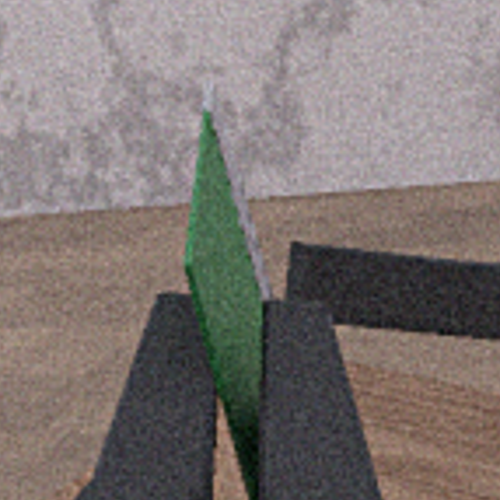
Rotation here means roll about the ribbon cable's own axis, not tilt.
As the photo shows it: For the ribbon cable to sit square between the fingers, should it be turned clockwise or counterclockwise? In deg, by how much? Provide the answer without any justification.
clockwise, 17°
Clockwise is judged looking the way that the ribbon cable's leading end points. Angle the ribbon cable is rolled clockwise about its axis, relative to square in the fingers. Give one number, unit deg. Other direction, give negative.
-17
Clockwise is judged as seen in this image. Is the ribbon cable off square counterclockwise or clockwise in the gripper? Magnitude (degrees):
counterclockwise, 17°
